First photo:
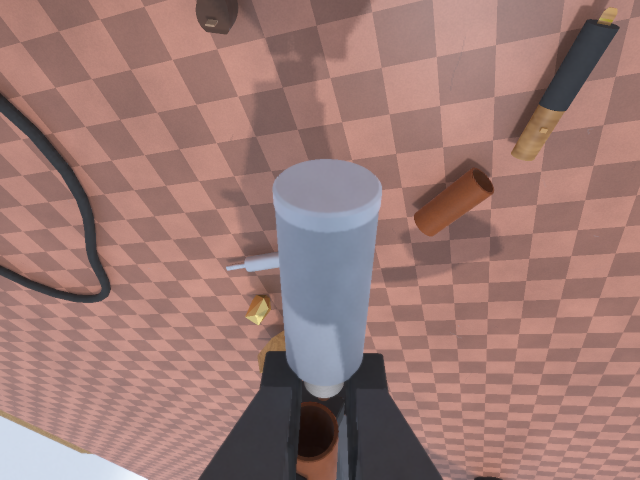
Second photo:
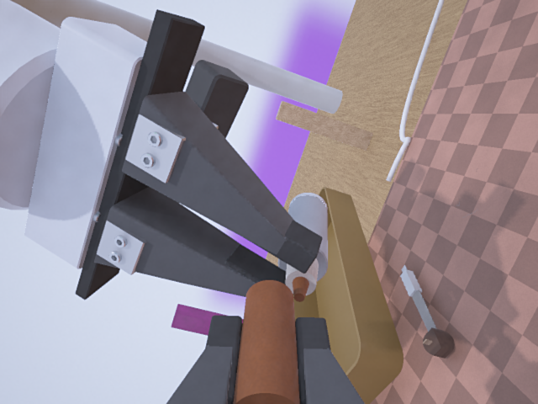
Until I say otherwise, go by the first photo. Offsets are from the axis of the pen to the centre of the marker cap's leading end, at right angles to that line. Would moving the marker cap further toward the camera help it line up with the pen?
No
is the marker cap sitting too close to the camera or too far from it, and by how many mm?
too close to the camera, 9.1 mm
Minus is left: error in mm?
-4.1 mm
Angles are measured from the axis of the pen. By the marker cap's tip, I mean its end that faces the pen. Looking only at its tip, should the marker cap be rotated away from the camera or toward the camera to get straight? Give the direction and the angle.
Away from the camera, 7°
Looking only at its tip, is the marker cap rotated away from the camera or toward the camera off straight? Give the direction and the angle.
Toward the camera, 7°
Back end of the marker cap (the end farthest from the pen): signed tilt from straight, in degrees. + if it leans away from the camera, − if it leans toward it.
7°
